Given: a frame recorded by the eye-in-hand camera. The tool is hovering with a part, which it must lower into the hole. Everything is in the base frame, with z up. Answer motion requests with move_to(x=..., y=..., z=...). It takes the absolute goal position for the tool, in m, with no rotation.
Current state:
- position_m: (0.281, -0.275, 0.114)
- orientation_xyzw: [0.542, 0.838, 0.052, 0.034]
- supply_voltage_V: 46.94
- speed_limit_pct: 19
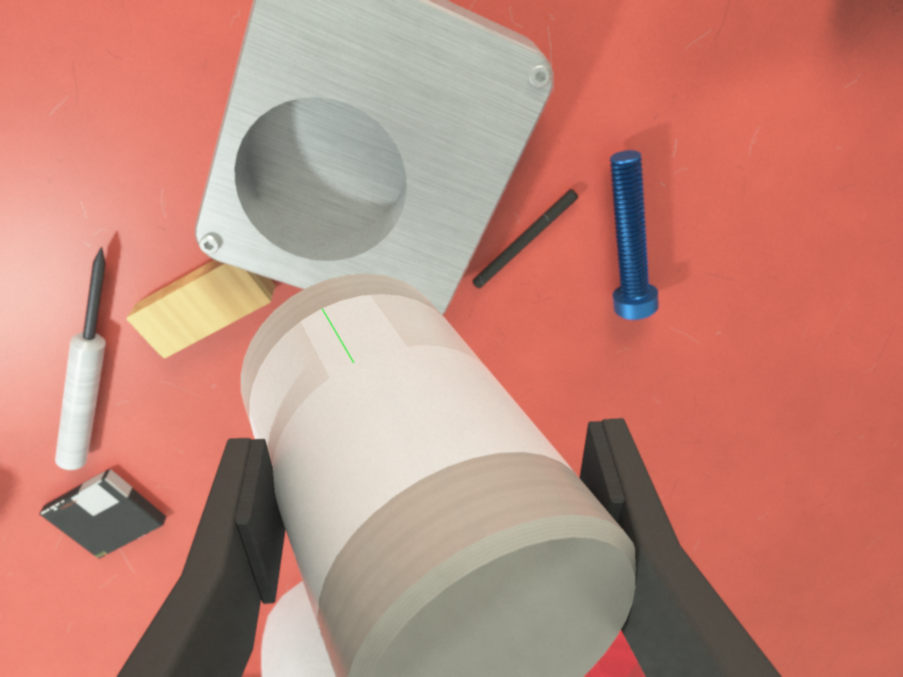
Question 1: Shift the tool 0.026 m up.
move_to(x=0.281, y=-0.275, z=0.140)
